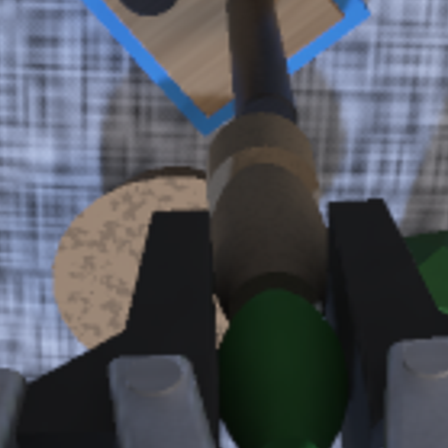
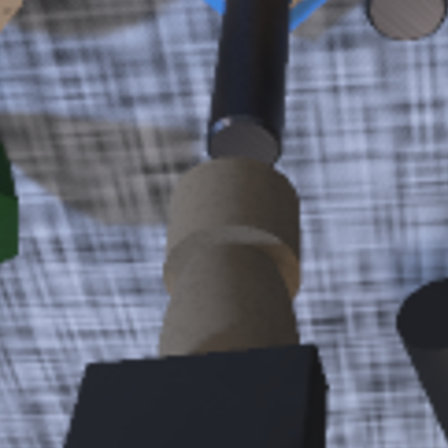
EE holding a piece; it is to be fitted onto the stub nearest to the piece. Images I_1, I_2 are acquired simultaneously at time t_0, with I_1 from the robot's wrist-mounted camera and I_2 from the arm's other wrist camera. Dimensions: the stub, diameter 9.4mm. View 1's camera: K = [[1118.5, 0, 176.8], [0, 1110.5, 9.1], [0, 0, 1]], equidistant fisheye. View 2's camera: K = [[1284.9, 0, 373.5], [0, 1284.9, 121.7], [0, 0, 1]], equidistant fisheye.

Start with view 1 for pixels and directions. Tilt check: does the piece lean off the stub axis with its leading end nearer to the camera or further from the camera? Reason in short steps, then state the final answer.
Leading end at (259, 160)
50 mm back along its center line: (280, 372)
If it were straight, that would be at (285, 387)
The difference has a component of 15.1 px nearer to the camera
At about 7.77 px/mm, that's 15.1 / 7.77 = 1.9 mm
Its back end leans asin(1.9 / 50) = 2° that way, so its leading end points further from the camera
Final answer: further
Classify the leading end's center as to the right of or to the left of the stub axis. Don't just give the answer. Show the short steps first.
Leading end at (259, 160), stub at (266, 122)
Gap along the axis ≈ 12.3 mm
Pushed straight on, it lands at (255, 122)
Its miss has a component of 11.3 px to the left
Scale that way ≈ 6.78 px/mm
Offset = 11.3 / 6.78 = 1.7 mm
Final answer: left
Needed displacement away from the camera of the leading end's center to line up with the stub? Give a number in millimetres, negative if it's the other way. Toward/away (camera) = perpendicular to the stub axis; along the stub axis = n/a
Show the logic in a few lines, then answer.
View 1: leading end at (259, 160), stub at (266, 122)
View 2: leading end at (235, 206), stub at (243, 149)
Let g be the gap along the axis, d the offset away from view 1's camera, and s the offset to the right in view 1
s ≈ -1.7 mm
In view 1 it looks 5.0 mm out along the axis: 0.43 g + 0.9 d + 0.01 s = 5.0
In view 2 it looks 6.4 mm out along the axis: 0.63 g + 0.29 d + 0.72 s = 6.4
Solving: g = 12.2 mm, d = -0.3 mm
Final answer: 0.3
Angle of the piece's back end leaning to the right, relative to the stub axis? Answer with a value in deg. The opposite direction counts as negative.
0
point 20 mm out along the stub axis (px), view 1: (275, 186)
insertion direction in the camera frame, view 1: [0.01, -0.33, 0.94]
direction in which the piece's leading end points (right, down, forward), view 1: [0.03, -0.29, 0.96]
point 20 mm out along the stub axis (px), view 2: (233, 265)
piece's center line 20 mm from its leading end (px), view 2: (230, 336)
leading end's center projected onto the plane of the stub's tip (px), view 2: (241, 138)
